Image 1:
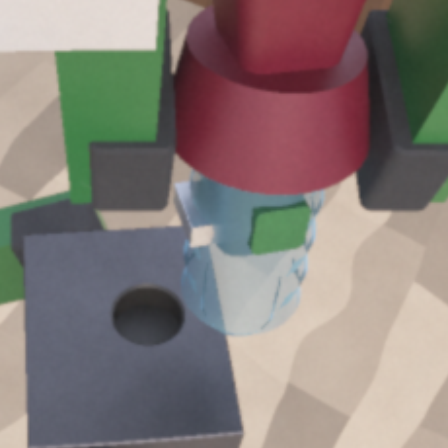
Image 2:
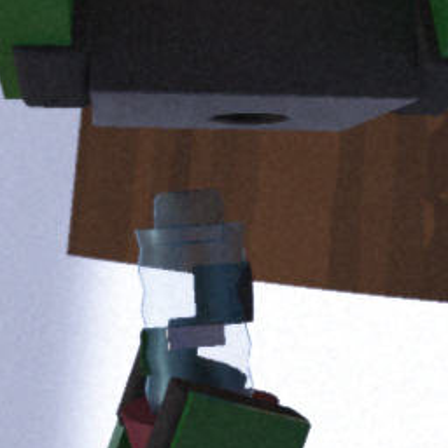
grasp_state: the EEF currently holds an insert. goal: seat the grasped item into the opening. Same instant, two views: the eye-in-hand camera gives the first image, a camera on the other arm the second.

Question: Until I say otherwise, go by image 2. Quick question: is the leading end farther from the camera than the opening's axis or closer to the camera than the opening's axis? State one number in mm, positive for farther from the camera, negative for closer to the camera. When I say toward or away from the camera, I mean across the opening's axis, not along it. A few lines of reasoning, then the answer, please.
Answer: Image 2: leading end at (187, 191), opening at (248, 119)
Image 1: leading end at (236, 311), opening at (147, 313)
Let g be the gap along the axis, d the offset away from image 2's camera, and s the offset to the right in image 2
s ≈ -10.6 mm
In image 2 it looks 13.1 mm out along the axis: 0.99 g + 0.14 d + 0.01 s = 13.1
In image 1 it looks 15.0 mm across the axis (right is positive): 0.95 d - 0.31 s = 15.0
Solving: g = 11.6 mm, d = 12.3 mm
=> 12.3
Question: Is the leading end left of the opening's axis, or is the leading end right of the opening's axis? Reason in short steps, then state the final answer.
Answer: Leading end at (187, 191), opening at (248, 119)
Gap along the axis ≈ 11.6 mm
Pushed straight in, it lands at (187, 128)
Its miss has a component of 61.0 px left
Scale that way ≈ 5.73 px/mm
Offset = 61.0 / 5.73 = 10.6 mm
=> Left
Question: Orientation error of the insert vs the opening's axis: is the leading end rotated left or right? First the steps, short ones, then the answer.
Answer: Leading end at (187, 191)
30 mm back along its center line: (197, 354)
If it were straight, that would be at (182, 355)
The difference has a component of 14.9 px right
At about 5.51 px/mm, that's 14.9 / 5.51 = 2.7 mm
Its tail end leans asin(2.7 / 30) = 5° that way, so its leading end points left
=> Left
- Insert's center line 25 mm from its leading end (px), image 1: (254, 202)
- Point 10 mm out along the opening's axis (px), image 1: (150, 281)
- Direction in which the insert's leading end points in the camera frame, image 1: [0.05, 0.72, 0.69]
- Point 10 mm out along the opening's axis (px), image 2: (248, 179)
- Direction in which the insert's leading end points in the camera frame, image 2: [-0.07, -0.99, 0.15]
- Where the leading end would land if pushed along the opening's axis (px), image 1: (228, 347)
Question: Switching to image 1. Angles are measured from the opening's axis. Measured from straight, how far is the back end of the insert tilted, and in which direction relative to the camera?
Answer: 5°, away from the camera
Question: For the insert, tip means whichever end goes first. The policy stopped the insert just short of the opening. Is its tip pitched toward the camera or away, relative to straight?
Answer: Its tip is pitched toward the camera.
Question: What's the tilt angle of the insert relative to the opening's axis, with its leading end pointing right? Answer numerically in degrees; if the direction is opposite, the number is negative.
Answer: 1
